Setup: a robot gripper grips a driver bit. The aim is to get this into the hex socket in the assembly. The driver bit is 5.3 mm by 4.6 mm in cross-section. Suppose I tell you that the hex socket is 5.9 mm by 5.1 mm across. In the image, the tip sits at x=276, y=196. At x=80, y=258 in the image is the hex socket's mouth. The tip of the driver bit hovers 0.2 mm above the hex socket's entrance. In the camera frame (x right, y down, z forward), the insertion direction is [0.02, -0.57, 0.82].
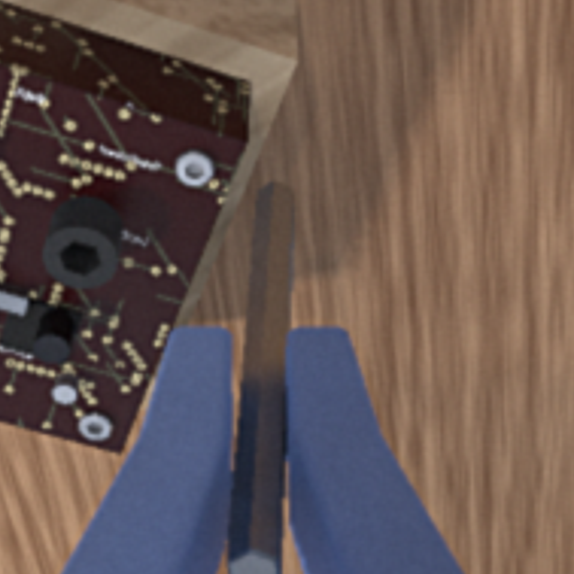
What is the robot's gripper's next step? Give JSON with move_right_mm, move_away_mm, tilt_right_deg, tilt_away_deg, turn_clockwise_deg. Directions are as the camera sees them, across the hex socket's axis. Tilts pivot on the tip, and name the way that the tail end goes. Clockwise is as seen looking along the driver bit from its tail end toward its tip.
{"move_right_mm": -24.2, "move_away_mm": 13.3, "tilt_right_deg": 2, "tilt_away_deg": 1, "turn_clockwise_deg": -3}
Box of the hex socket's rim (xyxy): [59, 241, 100, 275]
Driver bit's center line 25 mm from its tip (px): x=269, y=314
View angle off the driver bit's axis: 32°
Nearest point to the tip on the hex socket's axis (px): x=80, y=259
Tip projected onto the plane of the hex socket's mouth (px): x=276, y=196
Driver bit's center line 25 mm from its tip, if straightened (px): x=275, y=317
